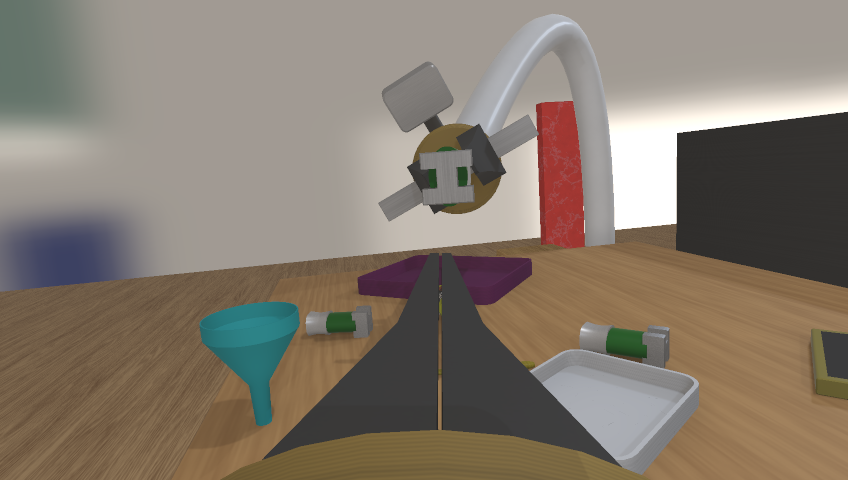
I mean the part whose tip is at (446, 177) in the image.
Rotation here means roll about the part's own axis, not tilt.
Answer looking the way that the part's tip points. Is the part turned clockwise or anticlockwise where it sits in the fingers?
anticlockwise
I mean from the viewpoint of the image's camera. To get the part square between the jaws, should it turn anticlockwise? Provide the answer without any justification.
yes
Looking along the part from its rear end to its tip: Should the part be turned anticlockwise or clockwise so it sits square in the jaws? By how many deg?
clockwise, 26.2 degrees
